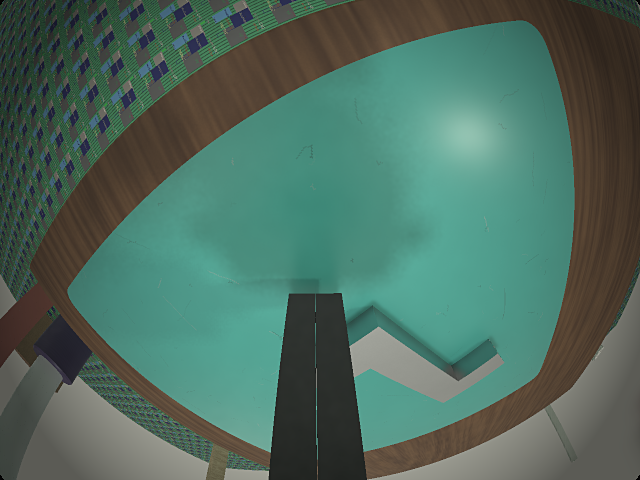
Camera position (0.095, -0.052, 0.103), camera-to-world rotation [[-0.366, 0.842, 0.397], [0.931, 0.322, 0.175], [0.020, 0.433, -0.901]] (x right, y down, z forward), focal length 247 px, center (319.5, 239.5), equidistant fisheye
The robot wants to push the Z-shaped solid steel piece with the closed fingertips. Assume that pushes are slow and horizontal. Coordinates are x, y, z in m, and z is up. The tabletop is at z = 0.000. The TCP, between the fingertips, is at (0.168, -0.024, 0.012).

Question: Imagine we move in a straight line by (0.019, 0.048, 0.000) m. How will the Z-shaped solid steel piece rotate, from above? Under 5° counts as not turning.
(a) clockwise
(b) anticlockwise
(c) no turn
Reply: c
